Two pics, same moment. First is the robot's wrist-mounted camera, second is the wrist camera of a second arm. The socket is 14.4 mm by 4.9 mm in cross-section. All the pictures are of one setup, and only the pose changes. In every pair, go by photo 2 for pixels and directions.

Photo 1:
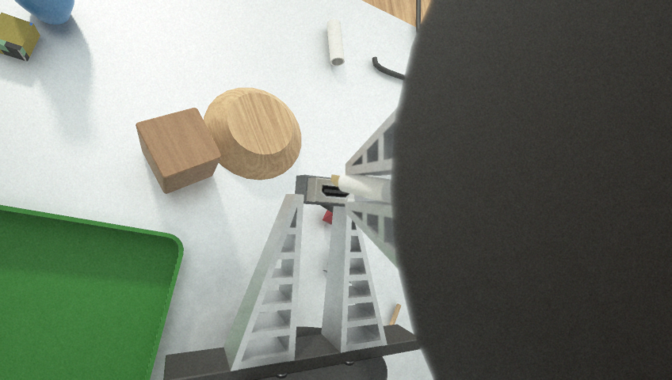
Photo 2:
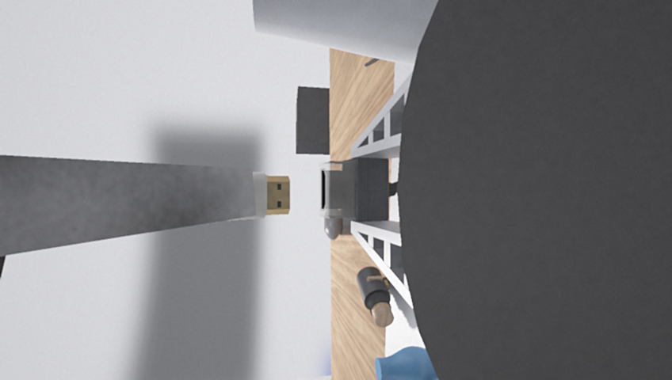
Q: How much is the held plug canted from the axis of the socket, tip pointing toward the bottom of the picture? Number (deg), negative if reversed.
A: 0
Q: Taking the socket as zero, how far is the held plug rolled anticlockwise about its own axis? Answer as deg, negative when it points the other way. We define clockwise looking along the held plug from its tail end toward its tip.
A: -1
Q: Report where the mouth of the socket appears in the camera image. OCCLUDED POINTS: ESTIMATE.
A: (323, 189)

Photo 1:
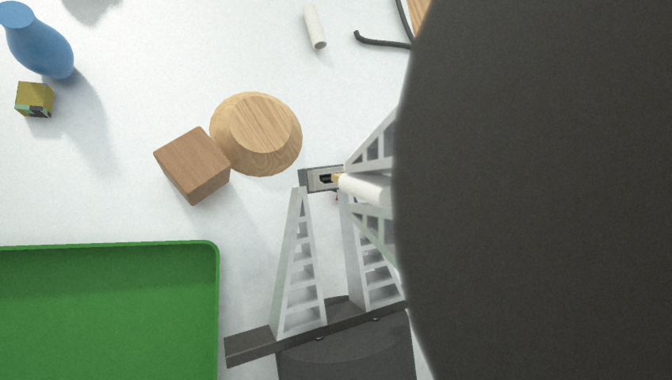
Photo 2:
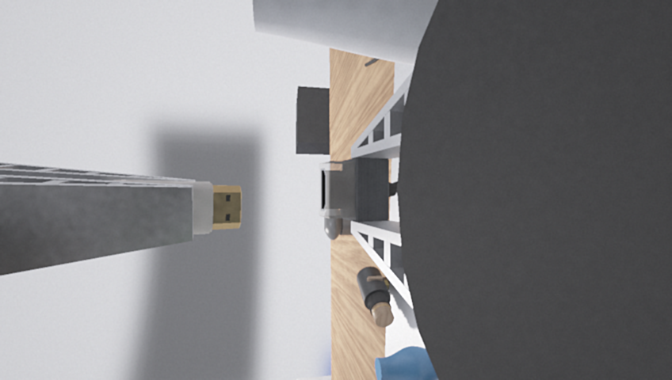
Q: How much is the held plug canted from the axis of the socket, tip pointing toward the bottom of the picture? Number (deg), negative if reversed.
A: 0
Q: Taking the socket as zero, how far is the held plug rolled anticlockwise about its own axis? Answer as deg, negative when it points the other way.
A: -2
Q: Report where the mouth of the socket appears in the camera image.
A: (323, 189)

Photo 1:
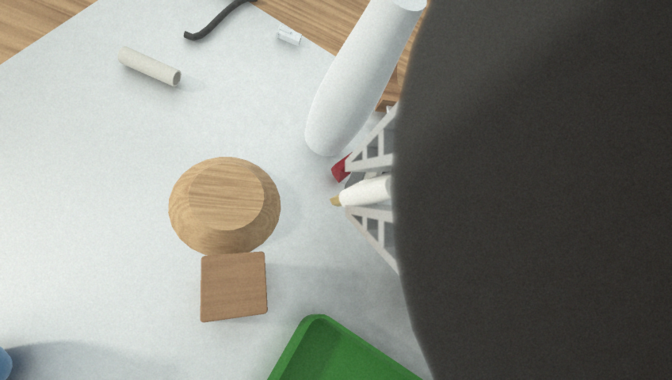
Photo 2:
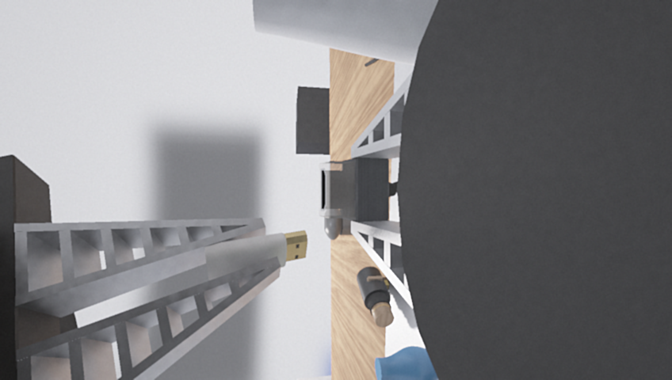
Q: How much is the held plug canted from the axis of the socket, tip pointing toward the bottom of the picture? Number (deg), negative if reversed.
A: -6
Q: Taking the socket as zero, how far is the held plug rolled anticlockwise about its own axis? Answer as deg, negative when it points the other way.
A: -35
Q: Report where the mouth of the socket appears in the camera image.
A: (323, 189)

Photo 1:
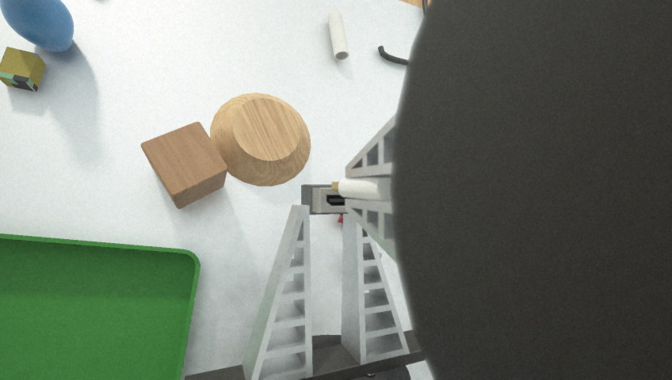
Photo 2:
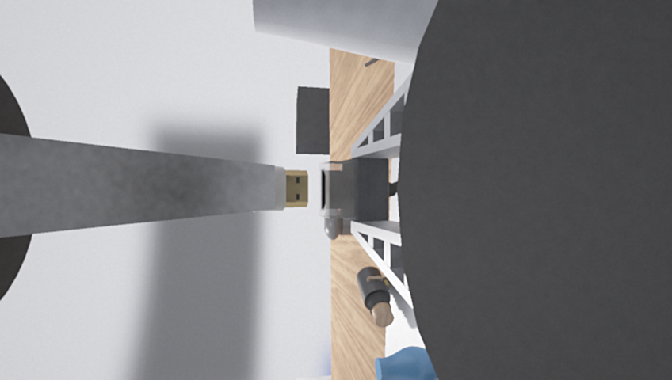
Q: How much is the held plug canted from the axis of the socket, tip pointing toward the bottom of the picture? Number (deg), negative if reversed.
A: 0
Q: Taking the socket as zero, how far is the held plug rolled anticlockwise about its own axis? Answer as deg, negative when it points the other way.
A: 0
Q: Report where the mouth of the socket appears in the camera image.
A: (323, 189)

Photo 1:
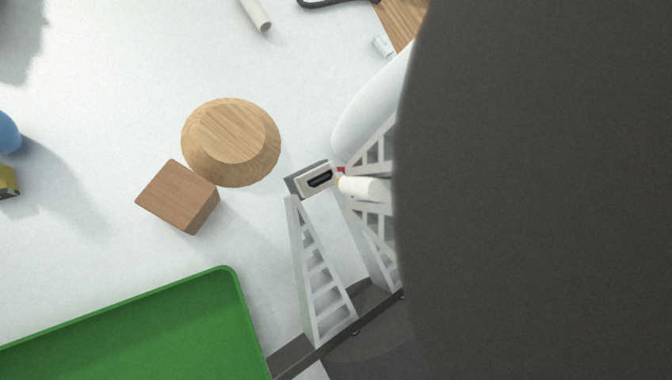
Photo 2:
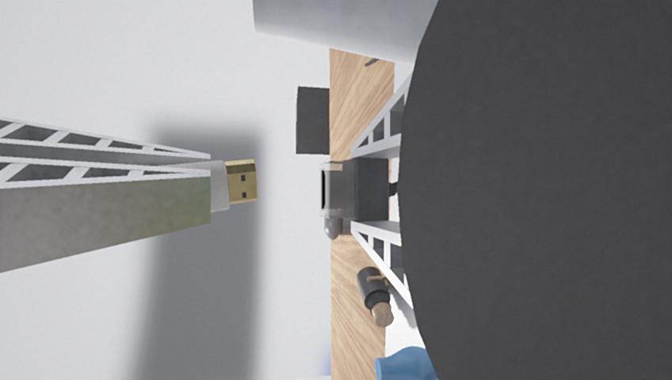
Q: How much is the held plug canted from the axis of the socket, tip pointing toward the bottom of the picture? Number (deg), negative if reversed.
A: -8
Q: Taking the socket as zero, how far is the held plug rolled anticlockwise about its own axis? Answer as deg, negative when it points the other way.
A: -30
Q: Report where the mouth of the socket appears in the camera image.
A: (323, 189)
